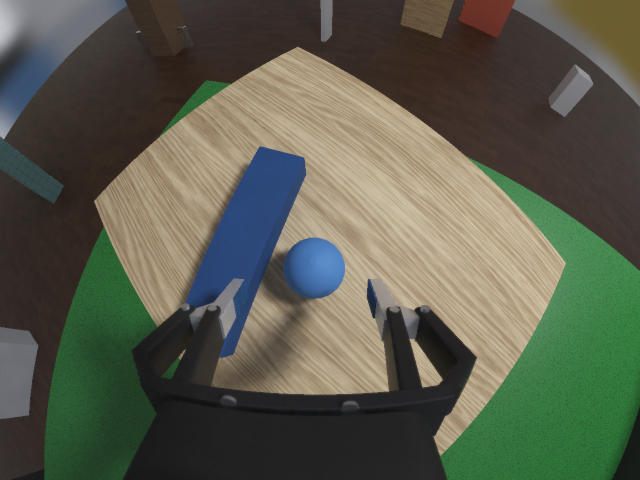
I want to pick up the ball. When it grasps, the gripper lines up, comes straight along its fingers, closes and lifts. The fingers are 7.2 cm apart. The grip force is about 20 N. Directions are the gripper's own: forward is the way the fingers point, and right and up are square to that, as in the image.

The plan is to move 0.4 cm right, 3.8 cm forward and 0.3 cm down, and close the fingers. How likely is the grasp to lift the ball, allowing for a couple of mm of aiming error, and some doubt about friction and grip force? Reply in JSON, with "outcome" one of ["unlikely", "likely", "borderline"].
{"outcome": "borderline"}

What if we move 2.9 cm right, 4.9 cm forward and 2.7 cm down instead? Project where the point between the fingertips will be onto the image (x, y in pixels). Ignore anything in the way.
(347, 290)

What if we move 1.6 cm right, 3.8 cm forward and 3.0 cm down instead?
(331, 300)

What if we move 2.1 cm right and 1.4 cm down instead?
(341, 309)

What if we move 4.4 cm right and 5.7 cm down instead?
(371, 359)

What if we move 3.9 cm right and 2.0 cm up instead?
(374, 256)

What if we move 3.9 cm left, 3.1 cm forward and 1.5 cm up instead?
(252, 247)

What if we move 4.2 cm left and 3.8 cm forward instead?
(253, 264)

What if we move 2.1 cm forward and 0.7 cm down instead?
(309, 284)
